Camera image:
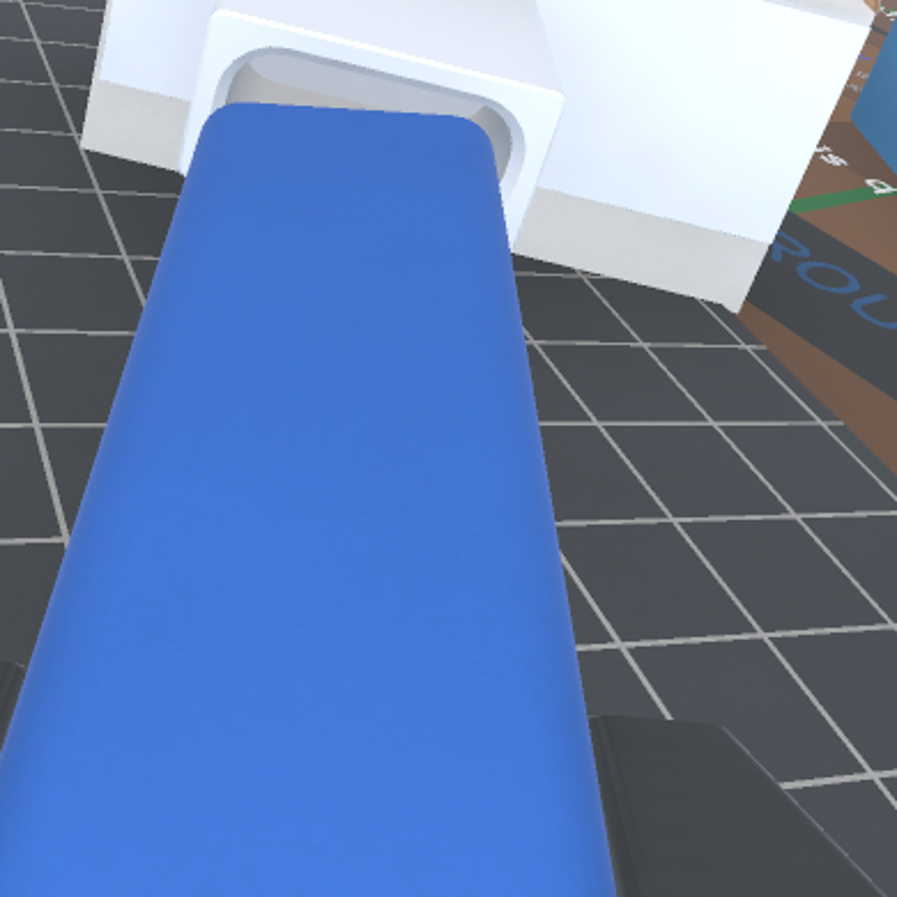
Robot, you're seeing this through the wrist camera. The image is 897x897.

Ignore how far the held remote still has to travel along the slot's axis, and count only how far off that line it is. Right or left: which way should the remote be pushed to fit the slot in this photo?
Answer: It should be pushed to the right.

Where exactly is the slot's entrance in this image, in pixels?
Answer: [366, 137]

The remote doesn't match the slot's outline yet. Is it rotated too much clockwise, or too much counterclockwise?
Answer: It's rotated too much counterclockwise.

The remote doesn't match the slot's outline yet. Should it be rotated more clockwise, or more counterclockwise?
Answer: It should be rotated more clockwise.

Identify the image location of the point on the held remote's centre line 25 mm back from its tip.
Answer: [336, 265]

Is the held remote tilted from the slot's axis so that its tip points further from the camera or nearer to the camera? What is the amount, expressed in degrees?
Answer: 1 degree further

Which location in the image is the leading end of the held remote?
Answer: [344, 160]

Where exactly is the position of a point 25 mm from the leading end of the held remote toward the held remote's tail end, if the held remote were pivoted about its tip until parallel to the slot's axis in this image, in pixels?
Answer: [337, 268]

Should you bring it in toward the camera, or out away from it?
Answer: Out away from it

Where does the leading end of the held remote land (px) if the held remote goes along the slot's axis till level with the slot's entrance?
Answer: [346, 130]

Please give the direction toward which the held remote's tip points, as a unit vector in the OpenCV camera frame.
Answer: [0.09, -0.44, 0.89]

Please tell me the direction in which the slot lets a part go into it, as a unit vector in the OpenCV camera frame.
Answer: [0.09, -0.46, 0.88]

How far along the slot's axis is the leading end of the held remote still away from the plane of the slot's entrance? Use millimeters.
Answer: 8.3 mm
